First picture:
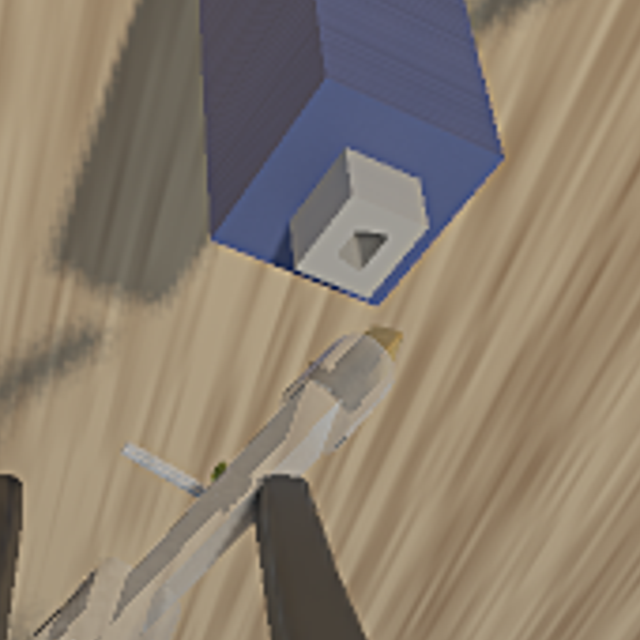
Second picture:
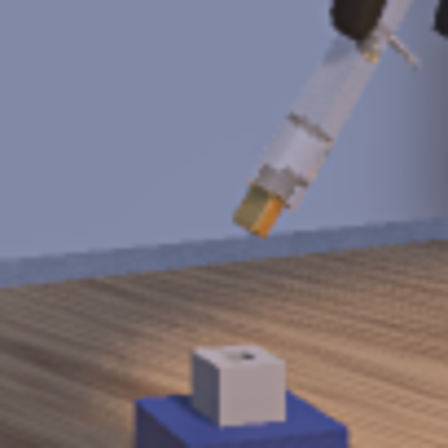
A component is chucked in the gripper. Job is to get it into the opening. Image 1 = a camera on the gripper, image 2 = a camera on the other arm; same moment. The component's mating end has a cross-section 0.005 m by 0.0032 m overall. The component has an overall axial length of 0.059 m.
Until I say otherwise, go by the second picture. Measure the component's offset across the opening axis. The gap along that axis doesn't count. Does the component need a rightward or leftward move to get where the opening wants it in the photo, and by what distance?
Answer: Leftward, 1.5 mm

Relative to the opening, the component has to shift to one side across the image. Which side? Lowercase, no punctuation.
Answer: left

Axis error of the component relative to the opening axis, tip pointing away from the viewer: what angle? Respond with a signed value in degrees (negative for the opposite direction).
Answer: -15

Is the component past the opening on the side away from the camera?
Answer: No

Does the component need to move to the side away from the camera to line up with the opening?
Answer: Yes

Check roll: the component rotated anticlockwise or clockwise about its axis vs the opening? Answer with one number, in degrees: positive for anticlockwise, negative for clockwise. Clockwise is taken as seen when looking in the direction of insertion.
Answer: 17
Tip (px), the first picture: (381, 346)
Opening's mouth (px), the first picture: (360, 248)
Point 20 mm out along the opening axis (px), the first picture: (381, 392)
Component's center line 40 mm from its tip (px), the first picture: (166, 573)
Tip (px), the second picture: (249, 230)
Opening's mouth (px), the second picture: (238, 355)
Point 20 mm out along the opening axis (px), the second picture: (237, 197)
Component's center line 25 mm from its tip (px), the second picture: (352, 57)
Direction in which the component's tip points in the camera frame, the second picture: [-0.51, 0.86, -0.02]
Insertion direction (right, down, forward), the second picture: [-0.03, 0.95, 0.30]
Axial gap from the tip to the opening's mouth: 16.2 mm
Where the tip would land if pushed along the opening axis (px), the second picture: (250, 358)
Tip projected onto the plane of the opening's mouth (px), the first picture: (364, 231)

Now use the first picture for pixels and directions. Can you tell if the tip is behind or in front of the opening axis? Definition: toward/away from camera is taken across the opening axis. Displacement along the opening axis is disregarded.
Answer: In front

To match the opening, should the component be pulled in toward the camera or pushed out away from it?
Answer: Pushed out

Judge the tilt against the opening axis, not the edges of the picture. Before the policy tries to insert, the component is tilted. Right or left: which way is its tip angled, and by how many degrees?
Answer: Right, 27 degrees

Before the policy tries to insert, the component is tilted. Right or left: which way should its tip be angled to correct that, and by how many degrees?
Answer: Left, 27 degrees
